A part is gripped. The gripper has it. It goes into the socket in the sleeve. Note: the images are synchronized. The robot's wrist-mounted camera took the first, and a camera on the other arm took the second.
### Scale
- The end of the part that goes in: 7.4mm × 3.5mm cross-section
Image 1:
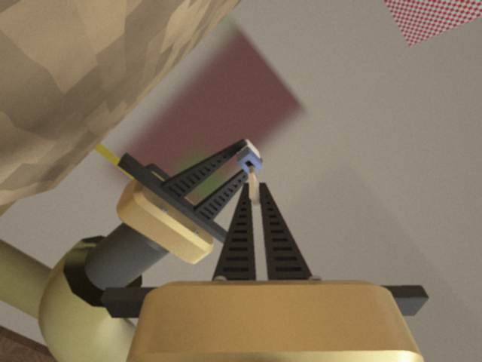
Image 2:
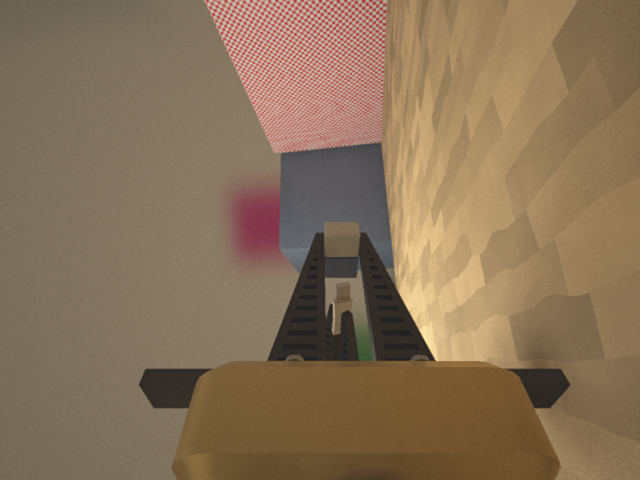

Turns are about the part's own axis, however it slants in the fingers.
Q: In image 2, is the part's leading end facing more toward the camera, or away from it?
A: Toward

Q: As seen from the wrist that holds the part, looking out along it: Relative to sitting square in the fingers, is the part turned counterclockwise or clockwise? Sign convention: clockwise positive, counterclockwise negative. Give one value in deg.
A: -24

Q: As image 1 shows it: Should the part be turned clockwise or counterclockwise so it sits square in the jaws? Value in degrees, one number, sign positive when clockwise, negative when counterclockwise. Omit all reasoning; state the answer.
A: +24

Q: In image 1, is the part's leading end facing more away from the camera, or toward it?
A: Away

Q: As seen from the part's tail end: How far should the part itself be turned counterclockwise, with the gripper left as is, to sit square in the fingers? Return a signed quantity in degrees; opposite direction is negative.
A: -24
